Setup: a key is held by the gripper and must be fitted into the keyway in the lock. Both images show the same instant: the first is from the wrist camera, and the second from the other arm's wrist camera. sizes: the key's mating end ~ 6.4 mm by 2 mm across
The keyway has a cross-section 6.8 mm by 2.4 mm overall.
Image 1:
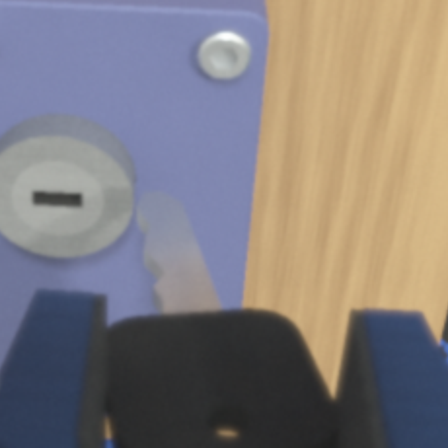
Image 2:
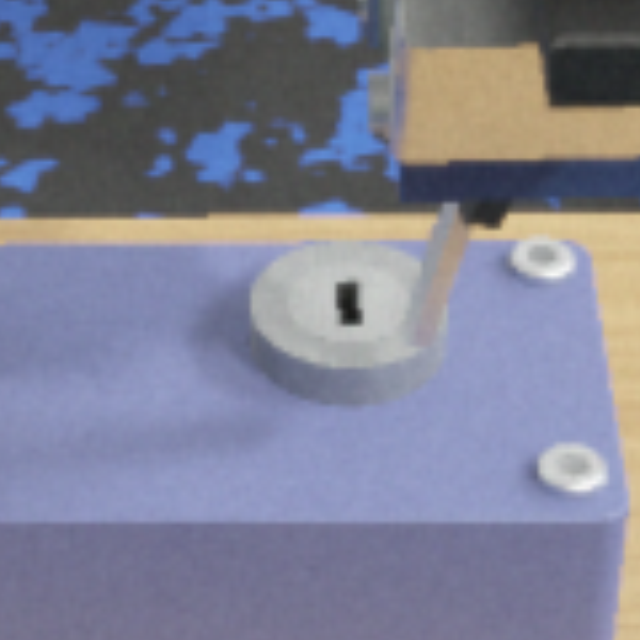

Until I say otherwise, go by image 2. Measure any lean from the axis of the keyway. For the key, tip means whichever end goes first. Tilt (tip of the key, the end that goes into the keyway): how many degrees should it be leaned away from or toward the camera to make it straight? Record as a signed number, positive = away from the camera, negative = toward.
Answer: -11°

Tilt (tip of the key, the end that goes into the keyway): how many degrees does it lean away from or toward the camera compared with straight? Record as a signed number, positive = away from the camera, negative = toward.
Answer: 11°

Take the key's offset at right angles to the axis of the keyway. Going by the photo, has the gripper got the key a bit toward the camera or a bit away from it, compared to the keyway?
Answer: A bit toward the camera, 12.2 mm.

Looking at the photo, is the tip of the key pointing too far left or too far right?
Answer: It's pointing too far left.

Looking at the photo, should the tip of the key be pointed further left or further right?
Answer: It should be pointed further right.

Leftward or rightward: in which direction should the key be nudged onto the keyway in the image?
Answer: Leftward

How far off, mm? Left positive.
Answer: -6.5 mm

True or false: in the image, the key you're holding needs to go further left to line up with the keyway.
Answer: True
